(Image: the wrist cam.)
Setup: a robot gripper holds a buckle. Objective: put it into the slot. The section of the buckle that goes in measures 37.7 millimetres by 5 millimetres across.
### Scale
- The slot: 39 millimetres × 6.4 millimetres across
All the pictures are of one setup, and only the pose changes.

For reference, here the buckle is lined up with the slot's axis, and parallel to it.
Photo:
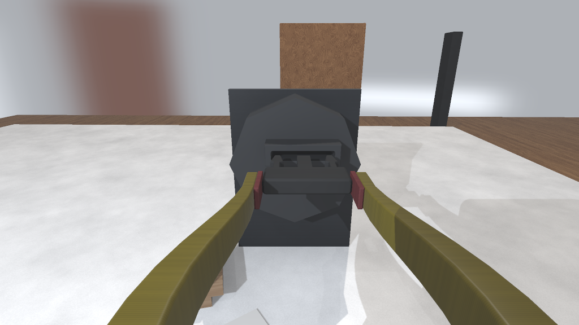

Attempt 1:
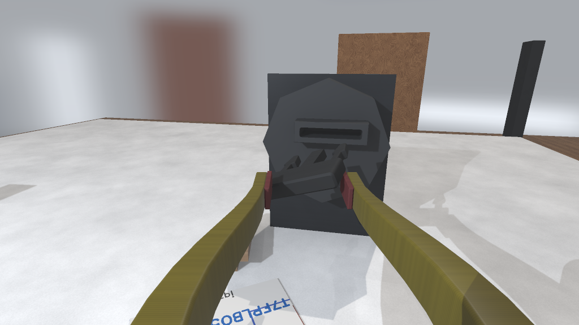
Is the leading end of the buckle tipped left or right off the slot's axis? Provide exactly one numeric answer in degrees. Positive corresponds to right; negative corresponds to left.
12

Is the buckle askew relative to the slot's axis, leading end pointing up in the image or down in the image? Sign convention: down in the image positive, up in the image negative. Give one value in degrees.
-10

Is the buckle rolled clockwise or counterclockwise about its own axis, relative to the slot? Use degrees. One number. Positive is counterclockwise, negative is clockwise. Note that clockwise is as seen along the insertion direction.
22

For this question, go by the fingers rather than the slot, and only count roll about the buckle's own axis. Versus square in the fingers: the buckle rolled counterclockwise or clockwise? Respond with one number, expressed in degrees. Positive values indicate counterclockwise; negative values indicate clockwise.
25

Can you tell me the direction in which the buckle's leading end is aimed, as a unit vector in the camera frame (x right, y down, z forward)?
[0.38, -0.43, 0.82]

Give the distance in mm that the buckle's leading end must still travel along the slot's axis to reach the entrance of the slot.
Unclear when looking along the axis: about 16 to 36 mm. A look from the side would settle it.

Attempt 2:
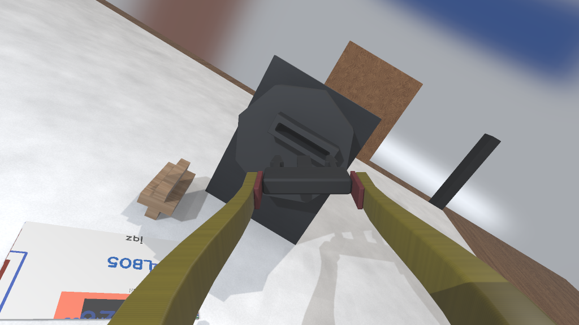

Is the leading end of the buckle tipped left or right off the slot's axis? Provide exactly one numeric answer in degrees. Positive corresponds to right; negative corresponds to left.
-9

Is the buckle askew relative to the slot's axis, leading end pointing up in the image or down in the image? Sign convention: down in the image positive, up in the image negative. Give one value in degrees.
-3

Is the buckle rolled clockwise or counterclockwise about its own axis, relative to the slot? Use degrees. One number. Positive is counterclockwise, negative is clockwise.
29

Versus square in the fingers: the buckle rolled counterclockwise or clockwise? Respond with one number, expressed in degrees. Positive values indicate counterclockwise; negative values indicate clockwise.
0

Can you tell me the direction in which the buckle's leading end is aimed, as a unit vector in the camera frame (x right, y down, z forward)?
[0.00, -0.33, 0.94]

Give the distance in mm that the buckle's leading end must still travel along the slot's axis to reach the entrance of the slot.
Unclear when looking along the axis: about 16 to 37 mm. A look from the side would settle it.

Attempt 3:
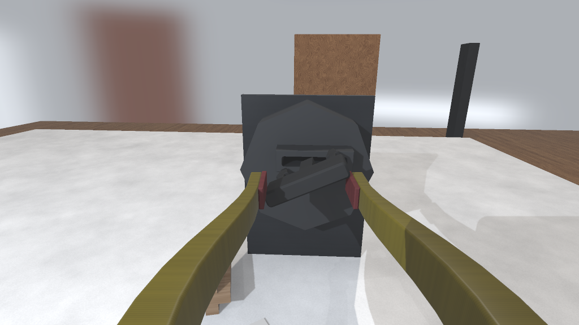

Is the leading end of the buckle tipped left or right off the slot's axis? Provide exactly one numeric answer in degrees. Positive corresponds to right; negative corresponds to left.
3

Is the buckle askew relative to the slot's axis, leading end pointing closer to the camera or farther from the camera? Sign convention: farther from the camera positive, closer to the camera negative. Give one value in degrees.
2

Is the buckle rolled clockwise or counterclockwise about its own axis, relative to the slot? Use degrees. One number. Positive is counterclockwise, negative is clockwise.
25

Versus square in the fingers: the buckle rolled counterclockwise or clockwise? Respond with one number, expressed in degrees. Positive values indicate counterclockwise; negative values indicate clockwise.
24

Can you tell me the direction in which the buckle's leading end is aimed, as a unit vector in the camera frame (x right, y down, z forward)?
[0.09, -0.27, 0.96]

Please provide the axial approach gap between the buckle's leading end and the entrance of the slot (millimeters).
3

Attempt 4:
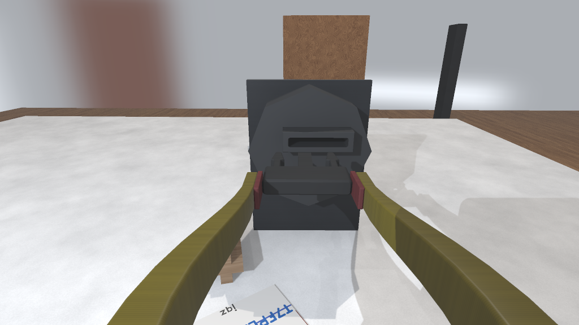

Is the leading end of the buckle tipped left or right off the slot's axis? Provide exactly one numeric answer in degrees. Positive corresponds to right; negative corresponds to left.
1

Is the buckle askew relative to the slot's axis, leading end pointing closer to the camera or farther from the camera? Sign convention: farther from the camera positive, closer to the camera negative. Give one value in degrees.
-2

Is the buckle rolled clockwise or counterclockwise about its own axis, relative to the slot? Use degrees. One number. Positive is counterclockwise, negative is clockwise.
0

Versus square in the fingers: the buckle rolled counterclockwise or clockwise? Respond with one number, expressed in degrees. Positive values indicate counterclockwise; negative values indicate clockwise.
0

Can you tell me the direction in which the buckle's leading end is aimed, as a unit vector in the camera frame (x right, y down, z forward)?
[0.02, -0.39, 0.92]

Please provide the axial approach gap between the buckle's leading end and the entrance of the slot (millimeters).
21

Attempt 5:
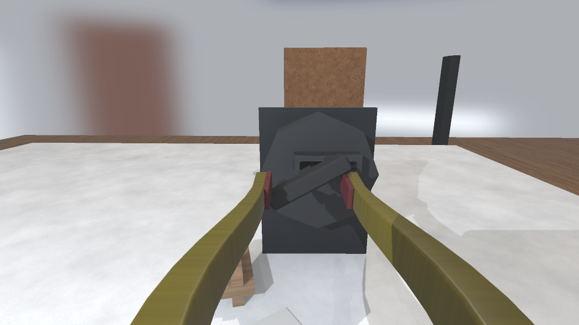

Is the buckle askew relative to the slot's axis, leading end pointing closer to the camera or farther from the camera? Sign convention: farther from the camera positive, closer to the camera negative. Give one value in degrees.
9

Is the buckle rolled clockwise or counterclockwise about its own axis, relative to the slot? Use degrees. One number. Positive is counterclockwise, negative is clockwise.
29

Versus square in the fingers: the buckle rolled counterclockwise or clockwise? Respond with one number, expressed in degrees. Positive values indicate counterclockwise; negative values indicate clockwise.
28

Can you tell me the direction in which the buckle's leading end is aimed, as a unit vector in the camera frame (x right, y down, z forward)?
[0.01, -0.10, 0.99]

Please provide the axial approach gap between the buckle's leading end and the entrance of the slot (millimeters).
26

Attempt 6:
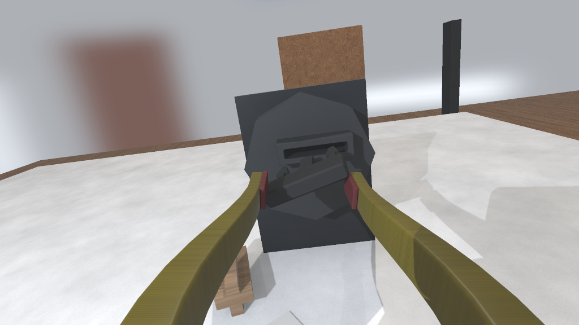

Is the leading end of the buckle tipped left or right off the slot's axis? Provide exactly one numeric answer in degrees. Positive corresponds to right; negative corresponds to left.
5

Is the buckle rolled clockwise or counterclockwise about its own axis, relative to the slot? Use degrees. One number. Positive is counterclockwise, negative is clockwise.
18

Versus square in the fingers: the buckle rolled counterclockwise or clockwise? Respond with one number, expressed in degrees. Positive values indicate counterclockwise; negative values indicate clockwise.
25

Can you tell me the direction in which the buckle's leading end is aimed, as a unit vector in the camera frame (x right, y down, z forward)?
[0.10, -0.30, 0.95]

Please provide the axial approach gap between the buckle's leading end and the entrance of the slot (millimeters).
7

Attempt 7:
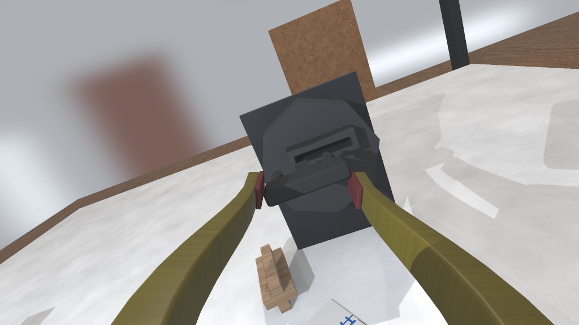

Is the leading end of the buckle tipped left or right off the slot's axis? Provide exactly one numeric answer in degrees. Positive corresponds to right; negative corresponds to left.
-3

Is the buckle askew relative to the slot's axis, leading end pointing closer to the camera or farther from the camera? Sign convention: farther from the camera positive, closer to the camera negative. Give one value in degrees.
6

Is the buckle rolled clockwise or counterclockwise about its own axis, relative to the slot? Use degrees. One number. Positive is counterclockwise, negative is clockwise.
0

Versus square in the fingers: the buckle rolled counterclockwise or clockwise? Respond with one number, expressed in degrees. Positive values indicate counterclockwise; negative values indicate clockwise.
21

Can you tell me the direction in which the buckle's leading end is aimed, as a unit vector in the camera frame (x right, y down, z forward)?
[-0.02, -0.22, 0.97]

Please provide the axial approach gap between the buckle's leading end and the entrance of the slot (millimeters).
20
